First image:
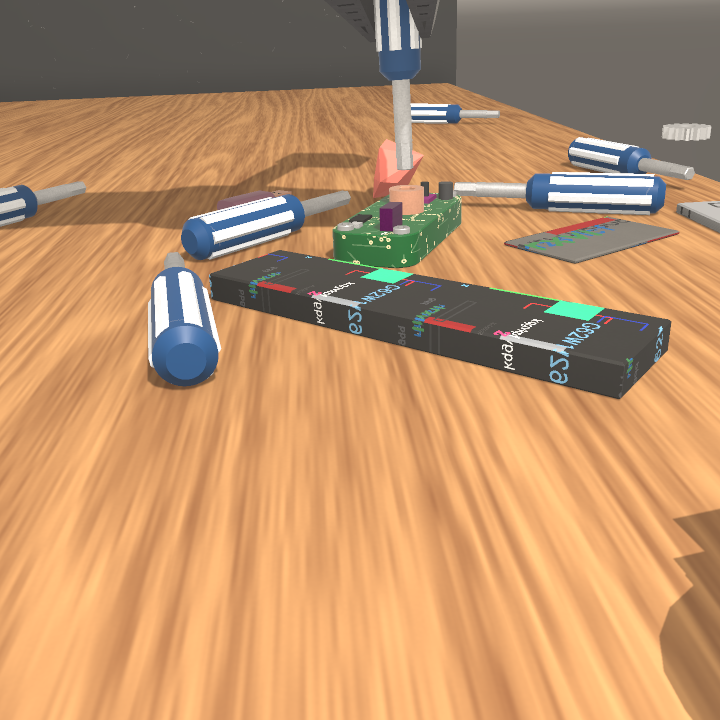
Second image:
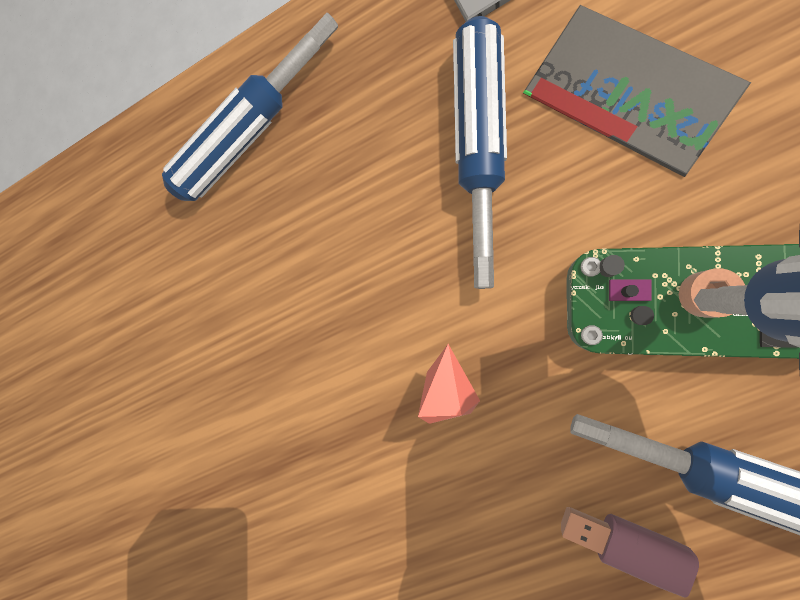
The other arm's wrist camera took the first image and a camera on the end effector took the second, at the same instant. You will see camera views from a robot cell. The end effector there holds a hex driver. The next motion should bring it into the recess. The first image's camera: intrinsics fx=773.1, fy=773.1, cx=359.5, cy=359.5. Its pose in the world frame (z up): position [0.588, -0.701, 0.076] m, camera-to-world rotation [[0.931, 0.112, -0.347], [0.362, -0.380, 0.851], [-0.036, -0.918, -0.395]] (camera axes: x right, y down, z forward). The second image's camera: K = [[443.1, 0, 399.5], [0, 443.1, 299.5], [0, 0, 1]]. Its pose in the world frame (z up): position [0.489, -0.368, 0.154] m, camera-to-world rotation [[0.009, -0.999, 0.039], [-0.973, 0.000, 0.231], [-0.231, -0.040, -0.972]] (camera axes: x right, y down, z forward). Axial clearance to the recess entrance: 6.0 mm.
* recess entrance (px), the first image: (406, 188)
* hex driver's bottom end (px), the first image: (405, 169)
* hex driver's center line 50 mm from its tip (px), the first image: (398, 25)
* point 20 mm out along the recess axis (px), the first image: (405, 132)
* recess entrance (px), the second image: (718, 292)
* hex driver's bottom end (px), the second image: (706, 300)
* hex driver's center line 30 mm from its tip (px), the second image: (775, 300)
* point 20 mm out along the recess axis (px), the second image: (760, 287)
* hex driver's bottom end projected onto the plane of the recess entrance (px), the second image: (696, 300)
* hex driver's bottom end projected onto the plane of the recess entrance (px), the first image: (405, 185)

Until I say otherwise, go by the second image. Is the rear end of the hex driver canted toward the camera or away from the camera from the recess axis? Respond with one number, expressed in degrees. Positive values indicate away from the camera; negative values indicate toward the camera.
-0.6

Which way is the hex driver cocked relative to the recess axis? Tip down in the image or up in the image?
up

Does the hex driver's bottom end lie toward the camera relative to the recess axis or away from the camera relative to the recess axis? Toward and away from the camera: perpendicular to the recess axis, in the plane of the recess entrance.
toward

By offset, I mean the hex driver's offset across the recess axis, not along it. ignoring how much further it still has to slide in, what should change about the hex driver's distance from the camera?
make it farther

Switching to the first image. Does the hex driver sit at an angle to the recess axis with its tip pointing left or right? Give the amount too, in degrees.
right, 2.1°

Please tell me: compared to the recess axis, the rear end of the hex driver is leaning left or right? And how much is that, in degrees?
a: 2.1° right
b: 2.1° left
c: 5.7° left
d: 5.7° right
b
